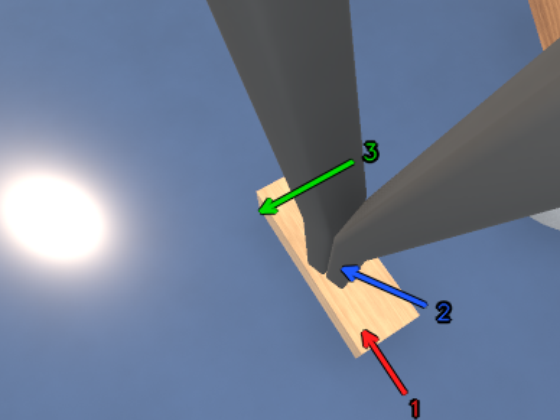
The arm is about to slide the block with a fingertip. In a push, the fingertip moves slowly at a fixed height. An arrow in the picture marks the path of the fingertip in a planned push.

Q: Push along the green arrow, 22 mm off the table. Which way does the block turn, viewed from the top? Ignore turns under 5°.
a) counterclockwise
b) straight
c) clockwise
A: a
